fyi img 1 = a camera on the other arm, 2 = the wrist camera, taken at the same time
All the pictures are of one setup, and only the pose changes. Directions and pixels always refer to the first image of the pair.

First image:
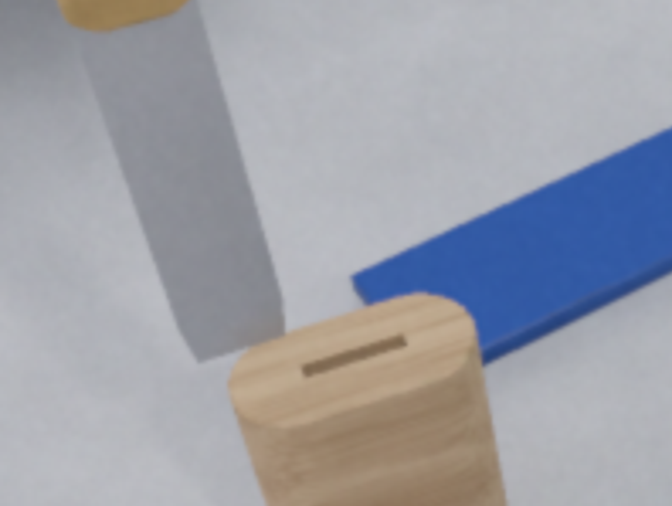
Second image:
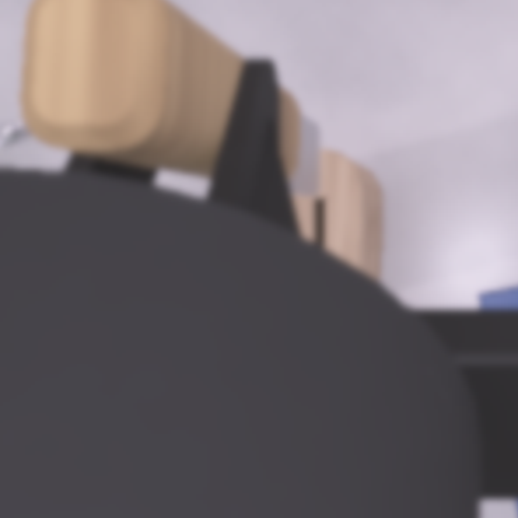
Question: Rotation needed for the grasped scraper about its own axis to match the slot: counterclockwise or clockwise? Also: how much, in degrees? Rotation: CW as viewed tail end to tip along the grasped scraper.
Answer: 0.0°
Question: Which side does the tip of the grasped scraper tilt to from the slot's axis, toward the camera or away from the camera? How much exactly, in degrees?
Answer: 0.0°
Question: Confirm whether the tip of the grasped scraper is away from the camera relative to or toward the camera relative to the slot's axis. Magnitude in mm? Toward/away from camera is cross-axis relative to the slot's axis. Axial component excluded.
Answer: toward, 0.4 mm
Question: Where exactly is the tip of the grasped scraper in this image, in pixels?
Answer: (241, 347)
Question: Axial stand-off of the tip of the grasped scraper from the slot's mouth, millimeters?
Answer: 8.0 mm

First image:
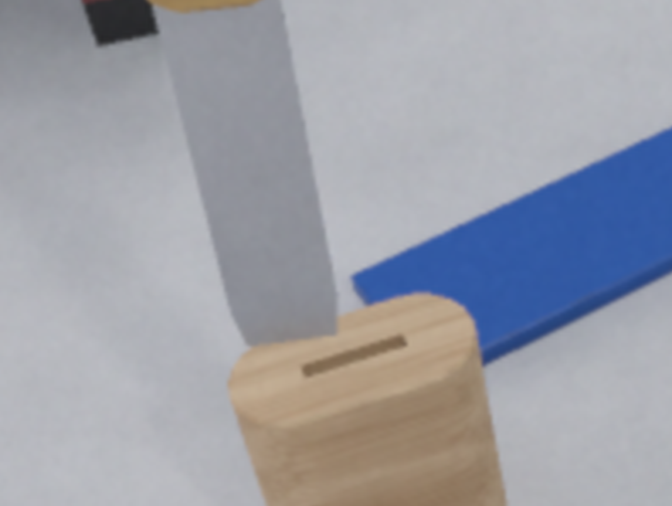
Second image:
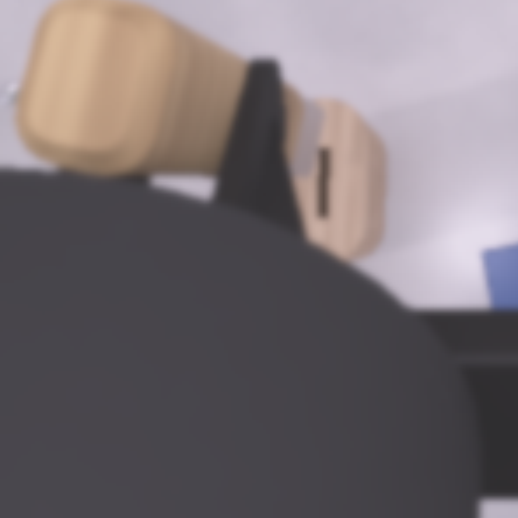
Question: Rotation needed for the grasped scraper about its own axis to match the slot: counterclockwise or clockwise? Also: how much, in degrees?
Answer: counterclockwise, 11.6°
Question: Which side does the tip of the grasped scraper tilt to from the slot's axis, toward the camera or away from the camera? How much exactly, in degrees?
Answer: toward, 0.4°
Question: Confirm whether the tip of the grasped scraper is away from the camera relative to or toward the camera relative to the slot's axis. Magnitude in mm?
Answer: toward, 1.1 mm
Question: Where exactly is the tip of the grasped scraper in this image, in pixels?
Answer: (292, 338)
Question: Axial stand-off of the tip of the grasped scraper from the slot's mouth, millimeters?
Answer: 7.7 mm

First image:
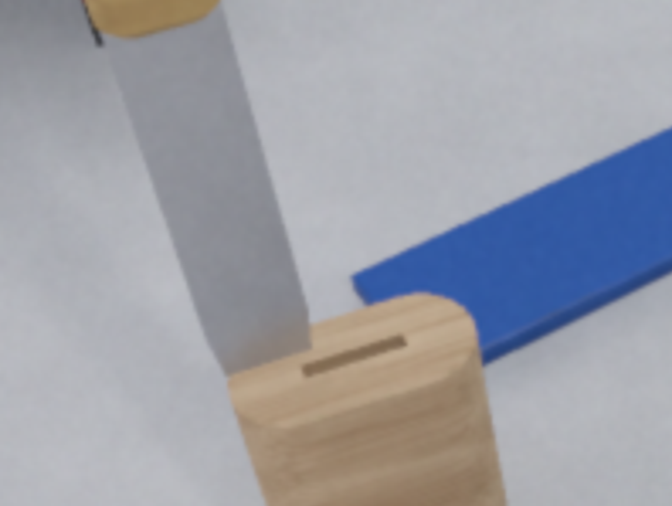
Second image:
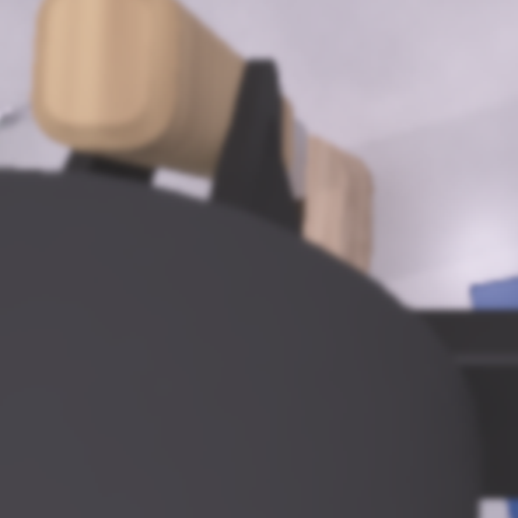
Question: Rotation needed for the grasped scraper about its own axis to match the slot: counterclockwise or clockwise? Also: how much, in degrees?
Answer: clockwise, 0.5°
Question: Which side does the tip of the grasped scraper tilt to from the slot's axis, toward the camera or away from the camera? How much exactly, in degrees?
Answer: toward, 3.2°
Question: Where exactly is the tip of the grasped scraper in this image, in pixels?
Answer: (268, 361)
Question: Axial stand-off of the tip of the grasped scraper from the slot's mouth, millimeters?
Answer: 2.9 mm

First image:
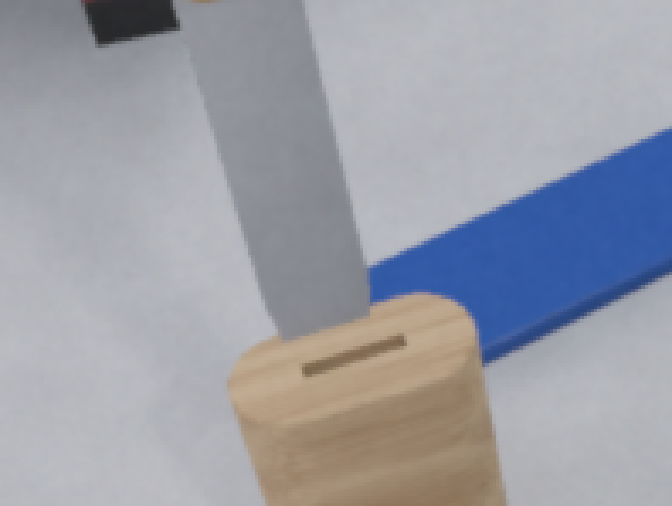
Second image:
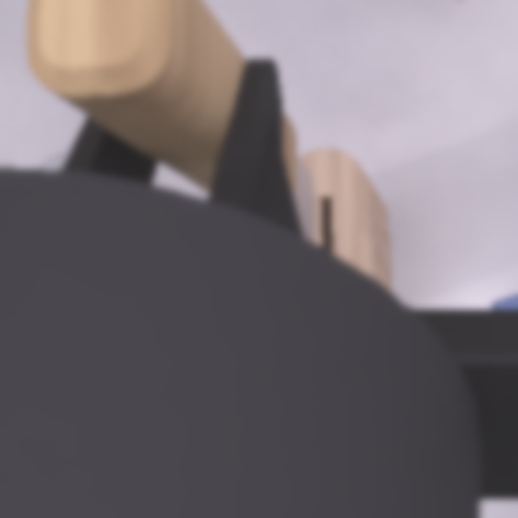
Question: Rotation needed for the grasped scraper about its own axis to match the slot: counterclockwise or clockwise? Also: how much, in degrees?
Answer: counterclockwise, 0.5°
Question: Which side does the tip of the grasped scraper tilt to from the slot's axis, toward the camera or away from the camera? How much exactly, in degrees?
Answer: toward, 1.0°
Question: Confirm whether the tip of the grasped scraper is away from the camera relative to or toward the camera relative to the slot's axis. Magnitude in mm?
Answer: toward, 1.9 mm
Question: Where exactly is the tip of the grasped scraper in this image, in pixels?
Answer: (326, 327)
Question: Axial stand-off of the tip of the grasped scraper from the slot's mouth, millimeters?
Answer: 9.0 mm
